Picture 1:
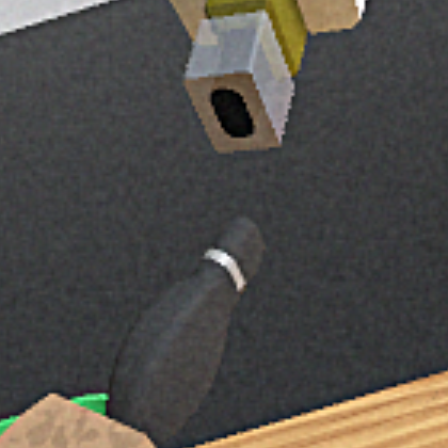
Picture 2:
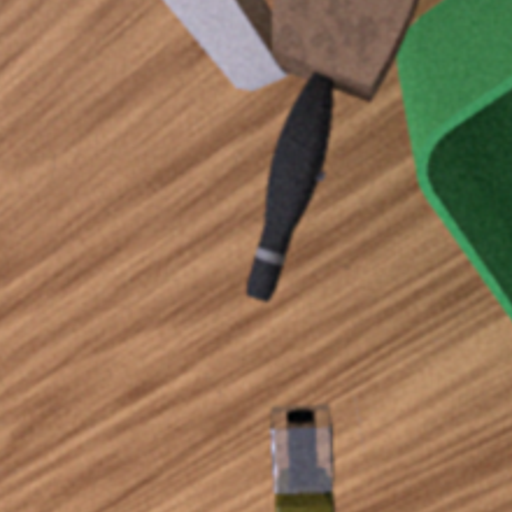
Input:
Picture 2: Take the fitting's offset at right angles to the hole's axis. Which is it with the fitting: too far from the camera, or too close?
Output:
Too far from the camera, 1.7 mm.
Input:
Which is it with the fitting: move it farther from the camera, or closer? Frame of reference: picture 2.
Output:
Move it closer to the camera, 1.7 mm.
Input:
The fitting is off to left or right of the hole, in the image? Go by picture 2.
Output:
Left
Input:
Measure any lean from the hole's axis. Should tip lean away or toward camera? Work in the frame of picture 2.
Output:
away
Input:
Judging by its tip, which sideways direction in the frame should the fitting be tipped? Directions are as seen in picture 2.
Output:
Right
